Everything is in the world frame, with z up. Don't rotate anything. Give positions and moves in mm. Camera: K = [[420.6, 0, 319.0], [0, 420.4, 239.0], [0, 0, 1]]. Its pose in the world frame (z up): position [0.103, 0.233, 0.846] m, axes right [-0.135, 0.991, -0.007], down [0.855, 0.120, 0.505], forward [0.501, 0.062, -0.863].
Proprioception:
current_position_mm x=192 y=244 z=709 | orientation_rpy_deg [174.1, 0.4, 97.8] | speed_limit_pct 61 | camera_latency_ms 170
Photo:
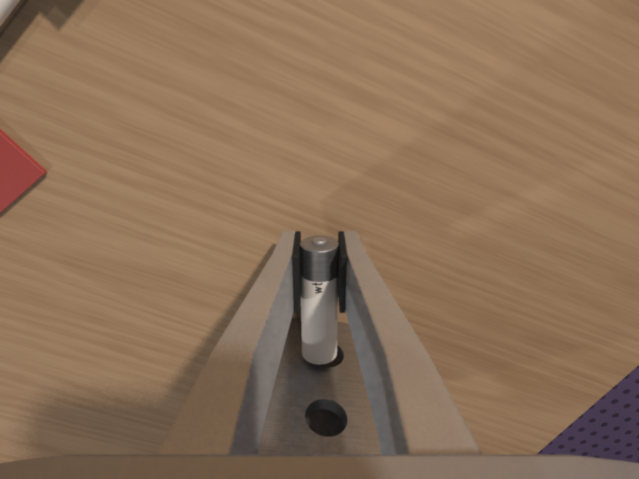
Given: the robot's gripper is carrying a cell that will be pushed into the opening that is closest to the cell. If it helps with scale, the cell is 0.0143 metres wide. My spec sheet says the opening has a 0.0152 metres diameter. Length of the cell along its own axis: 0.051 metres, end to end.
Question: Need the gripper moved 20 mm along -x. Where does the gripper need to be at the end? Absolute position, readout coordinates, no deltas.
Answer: x=172 y=244 z=709
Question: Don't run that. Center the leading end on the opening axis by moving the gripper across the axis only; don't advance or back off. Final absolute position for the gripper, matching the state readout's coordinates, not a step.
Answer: x=192 y=247 z=707
